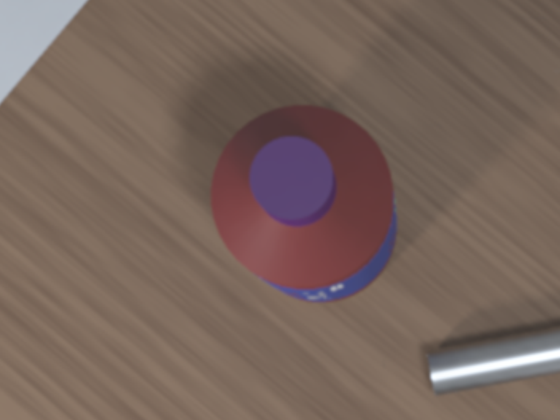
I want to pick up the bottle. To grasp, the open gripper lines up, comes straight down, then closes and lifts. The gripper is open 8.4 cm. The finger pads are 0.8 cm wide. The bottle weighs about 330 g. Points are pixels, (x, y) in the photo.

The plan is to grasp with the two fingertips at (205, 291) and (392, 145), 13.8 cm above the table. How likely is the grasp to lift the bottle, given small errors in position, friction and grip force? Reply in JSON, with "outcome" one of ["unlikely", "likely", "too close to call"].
{"outcome": "too close to call"}
